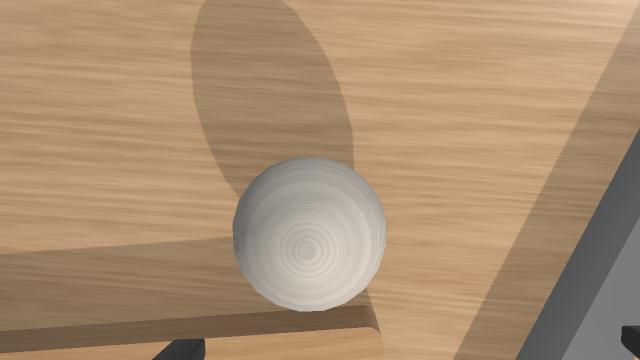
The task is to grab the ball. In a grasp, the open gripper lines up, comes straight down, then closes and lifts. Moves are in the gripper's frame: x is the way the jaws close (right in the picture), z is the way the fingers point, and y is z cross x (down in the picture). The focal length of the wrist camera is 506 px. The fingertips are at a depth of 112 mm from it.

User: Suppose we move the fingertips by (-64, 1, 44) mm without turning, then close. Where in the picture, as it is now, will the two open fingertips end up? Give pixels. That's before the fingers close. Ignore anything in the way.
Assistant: (31, 294) and (328, 285)

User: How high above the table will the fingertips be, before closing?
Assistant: 24 mm

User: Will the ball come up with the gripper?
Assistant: No

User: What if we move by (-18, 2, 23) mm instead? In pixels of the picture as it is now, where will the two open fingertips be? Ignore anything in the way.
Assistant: (157, 319) and (500, 309)

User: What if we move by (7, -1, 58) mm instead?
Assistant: (264, 268) and (539, 259)
